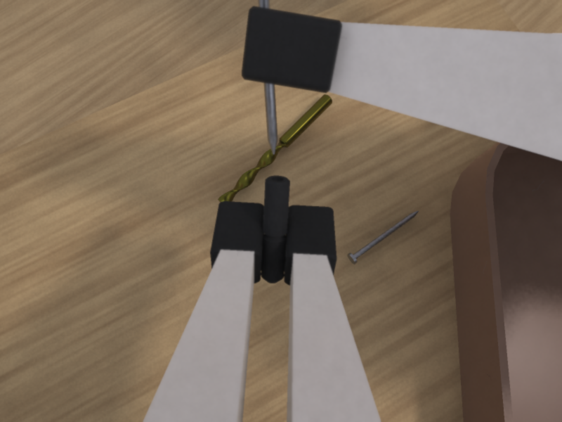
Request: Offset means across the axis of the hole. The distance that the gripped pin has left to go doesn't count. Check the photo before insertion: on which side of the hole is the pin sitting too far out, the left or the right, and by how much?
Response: The left, 1.1 mm
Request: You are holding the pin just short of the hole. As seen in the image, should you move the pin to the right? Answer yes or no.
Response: Yes
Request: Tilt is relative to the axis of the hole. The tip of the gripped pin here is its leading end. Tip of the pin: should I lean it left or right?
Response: Left.
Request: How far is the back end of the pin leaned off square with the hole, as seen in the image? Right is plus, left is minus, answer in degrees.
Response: -6°
